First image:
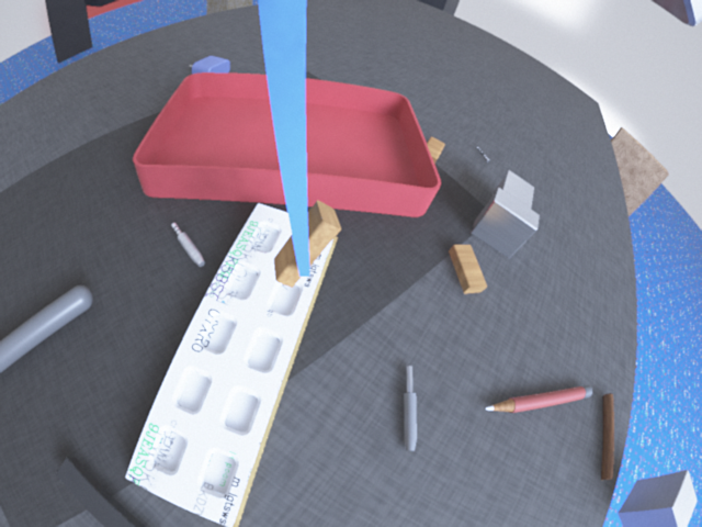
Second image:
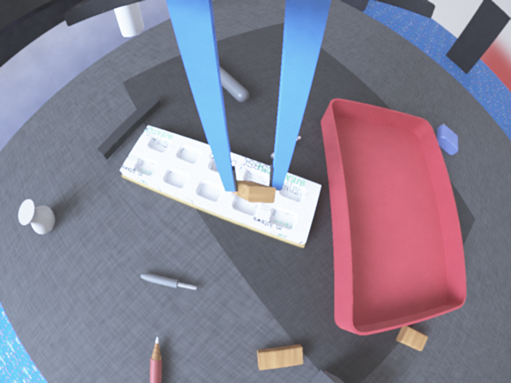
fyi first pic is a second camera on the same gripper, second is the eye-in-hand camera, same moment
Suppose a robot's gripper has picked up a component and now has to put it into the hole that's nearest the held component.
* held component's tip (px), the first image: (283, 272)
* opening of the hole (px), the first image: (285, 295)
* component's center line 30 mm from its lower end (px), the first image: (317, 227)
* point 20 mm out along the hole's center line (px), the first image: (287, 279)
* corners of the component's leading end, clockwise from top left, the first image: (273, 257), (290, 264), (293, 288), (275, 281)
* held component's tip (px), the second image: (242, 186)
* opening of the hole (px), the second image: (246, 204)
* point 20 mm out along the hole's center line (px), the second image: (247, 196)
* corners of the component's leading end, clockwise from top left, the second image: (231, 179), (254, 181), (252, 194), (230, 192)
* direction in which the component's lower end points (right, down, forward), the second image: [-0.36, -0.14, 0.92]
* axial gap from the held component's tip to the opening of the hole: 34.5 mm
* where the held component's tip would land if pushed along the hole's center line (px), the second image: (241, 201)
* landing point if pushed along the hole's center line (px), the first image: (281, 303)
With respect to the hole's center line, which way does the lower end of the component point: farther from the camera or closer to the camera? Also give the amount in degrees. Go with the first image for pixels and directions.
closer, 21 degrees
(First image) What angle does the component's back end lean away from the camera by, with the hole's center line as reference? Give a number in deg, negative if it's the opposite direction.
21
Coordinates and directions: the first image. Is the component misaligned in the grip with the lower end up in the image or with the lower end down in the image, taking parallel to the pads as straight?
down
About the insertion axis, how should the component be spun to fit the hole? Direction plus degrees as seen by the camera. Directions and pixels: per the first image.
CW 21°
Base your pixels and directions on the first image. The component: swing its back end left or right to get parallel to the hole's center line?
left
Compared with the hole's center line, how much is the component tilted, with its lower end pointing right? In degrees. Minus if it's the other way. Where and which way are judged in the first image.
-27
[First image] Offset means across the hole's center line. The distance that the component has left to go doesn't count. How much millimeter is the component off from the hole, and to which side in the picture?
2.2 mm to the left
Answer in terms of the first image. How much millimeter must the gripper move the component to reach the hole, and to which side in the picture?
2.2 mm to the right
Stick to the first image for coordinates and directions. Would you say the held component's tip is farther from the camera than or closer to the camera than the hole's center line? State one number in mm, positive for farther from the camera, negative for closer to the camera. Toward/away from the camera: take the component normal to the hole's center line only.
-4.8
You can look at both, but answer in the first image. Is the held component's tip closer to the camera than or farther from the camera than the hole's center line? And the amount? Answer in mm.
closer, 4.8 mm
